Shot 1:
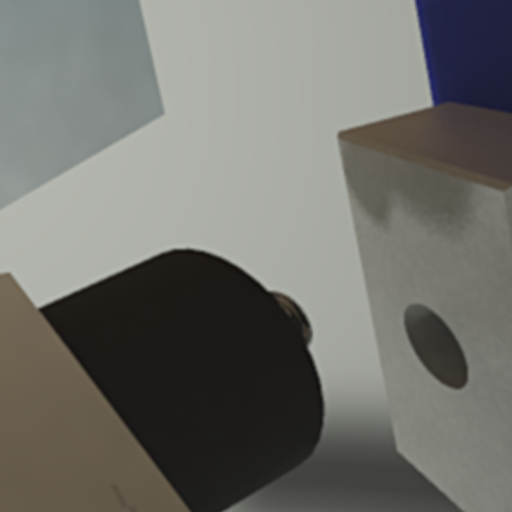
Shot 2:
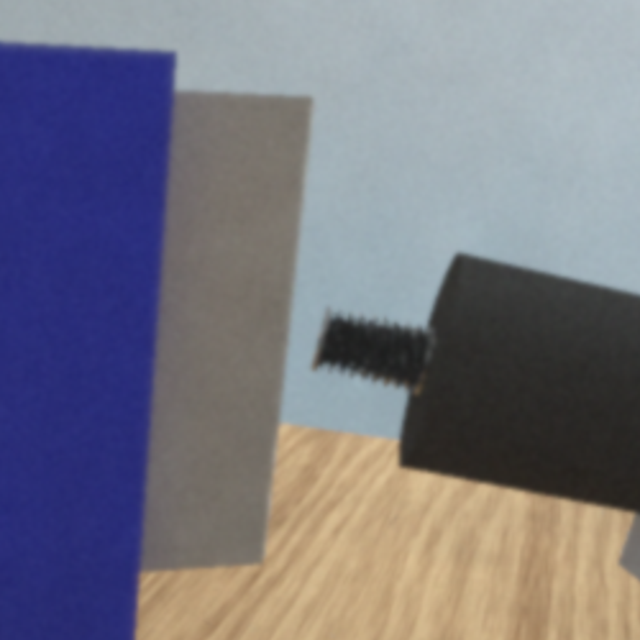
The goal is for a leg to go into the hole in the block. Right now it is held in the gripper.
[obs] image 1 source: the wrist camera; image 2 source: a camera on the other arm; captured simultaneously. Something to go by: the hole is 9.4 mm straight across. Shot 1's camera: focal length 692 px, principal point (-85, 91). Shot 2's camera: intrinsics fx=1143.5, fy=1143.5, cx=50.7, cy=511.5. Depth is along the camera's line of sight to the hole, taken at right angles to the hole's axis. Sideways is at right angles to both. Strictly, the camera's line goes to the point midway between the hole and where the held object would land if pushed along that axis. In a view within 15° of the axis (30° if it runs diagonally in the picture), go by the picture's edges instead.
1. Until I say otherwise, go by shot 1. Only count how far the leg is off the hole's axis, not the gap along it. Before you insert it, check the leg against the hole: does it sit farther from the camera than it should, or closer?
Farther
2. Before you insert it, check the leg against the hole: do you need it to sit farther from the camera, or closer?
Closer
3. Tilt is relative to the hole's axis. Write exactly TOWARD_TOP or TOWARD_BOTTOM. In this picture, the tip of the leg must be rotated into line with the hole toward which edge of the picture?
TOWARD_BOTTOM
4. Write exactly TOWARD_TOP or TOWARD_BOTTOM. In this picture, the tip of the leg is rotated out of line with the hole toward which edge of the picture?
TOWARD_TOP
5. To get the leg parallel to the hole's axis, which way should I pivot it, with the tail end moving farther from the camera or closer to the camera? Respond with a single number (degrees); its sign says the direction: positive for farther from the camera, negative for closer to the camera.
28
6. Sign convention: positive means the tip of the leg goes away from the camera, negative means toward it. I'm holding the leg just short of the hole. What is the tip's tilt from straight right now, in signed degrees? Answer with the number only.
28
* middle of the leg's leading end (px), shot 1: (282, 321)
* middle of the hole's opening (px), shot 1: (434, 345)
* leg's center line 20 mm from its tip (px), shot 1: (168, 380)
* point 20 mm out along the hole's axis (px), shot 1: (261, 389)
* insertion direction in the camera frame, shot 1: [0.97, -0.26, -0.02]
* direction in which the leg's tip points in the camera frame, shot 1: [0.87, -0.16, 0.47]
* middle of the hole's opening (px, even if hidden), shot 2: (234, 316)
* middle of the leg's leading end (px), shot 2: (318, 338)
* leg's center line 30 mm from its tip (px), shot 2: (587, 395)
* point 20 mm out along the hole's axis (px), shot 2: (401, 315)
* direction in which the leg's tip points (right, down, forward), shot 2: [-0.96, -0.24, 0.17]
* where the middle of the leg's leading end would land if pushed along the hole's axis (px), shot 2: (209, 339)
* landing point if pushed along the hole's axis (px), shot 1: (391, 293)
